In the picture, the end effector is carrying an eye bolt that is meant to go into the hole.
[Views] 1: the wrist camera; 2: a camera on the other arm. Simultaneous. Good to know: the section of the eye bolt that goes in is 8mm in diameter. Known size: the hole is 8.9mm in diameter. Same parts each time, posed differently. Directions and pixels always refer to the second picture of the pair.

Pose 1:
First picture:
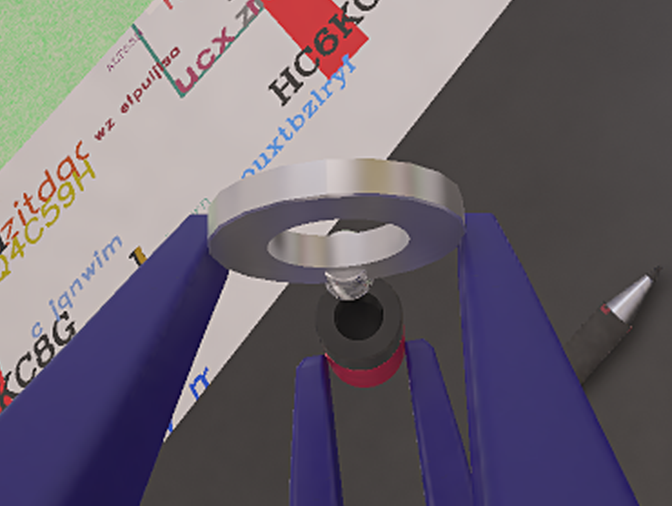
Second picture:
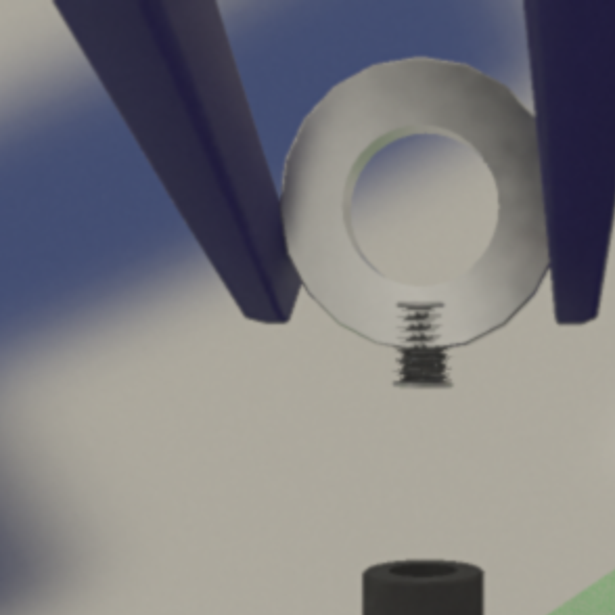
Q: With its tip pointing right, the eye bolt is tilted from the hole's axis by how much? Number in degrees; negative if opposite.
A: 0

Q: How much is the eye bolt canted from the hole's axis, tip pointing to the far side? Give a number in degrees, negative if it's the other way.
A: 0

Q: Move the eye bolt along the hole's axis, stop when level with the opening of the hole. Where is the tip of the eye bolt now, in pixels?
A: (423, 570)

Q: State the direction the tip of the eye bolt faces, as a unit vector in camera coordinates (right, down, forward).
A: [-0.01, 0.99, 0.13]

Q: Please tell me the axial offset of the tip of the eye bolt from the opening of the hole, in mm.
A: 23.3 mm

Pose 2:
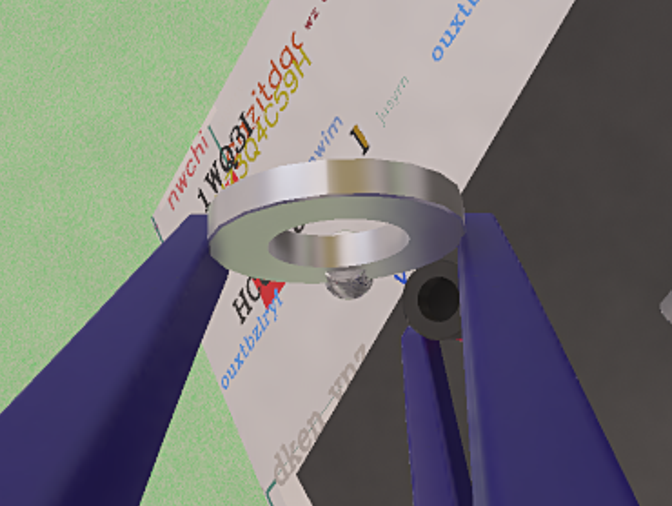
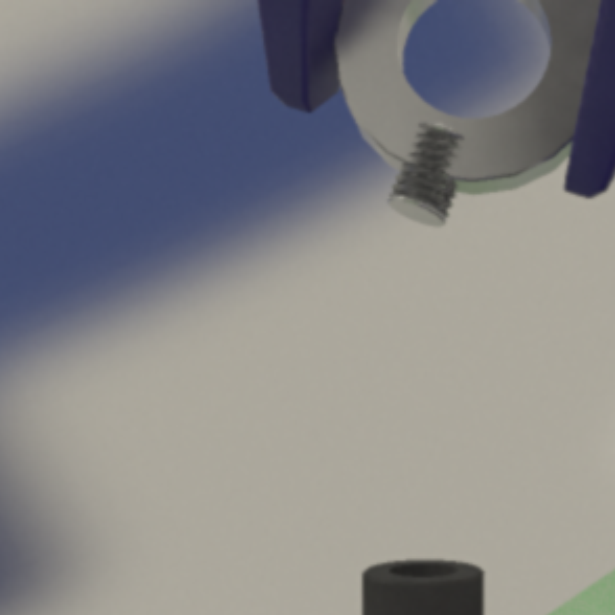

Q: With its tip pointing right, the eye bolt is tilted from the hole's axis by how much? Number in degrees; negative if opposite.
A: -20

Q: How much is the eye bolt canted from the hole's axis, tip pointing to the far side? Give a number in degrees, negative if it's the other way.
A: -8

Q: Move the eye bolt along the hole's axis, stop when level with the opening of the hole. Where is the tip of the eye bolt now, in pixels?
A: (417, 567)

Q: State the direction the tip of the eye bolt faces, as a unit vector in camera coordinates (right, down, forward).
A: [-0.34, 0.94, -0.04]

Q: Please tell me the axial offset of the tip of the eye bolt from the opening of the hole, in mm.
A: 44.7 mm

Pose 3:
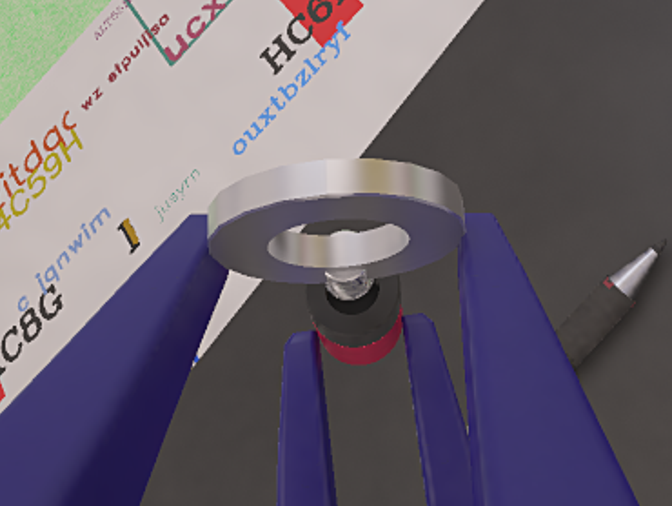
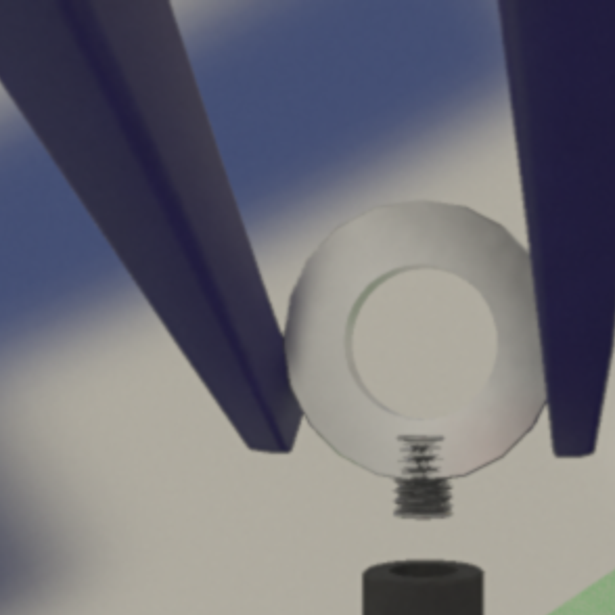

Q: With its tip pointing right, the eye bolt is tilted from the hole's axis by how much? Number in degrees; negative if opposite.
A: 0

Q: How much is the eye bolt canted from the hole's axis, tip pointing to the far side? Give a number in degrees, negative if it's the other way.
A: -1

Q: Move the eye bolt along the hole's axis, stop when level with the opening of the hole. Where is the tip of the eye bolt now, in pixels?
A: (423, 570)

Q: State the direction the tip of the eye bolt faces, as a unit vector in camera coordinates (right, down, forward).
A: [-0.01, 0.99, 0.11]

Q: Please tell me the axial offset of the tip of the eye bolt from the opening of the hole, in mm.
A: 7.0 mm

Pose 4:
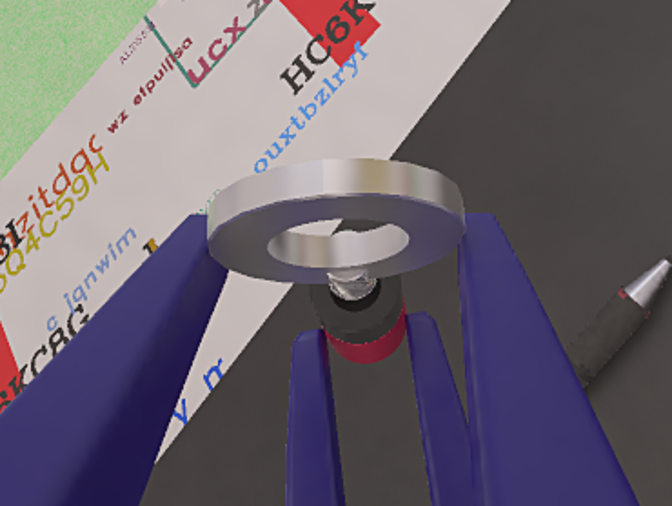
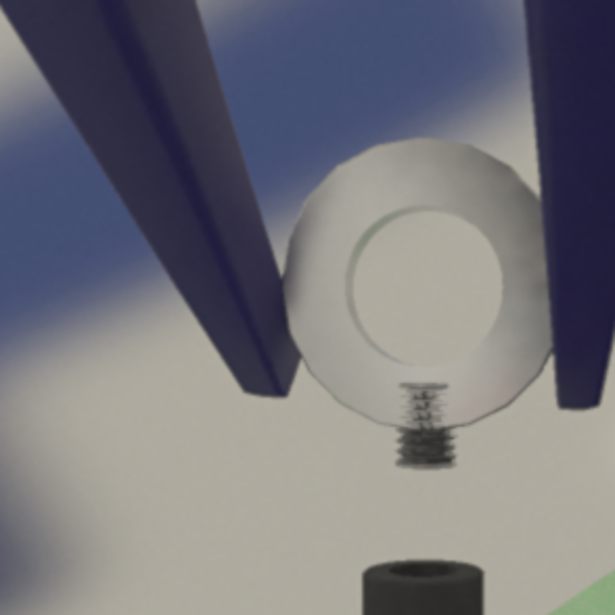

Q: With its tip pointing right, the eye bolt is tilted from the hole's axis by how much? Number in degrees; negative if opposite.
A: 0

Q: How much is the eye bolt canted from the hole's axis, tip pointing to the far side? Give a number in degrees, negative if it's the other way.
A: 0

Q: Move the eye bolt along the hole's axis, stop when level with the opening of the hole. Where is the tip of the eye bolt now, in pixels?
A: (426, 574)

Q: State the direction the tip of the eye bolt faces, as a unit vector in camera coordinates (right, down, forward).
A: [-0.01, 0.99, 0.13]

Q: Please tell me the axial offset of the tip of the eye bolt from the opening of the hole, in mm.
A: 13.6 mm
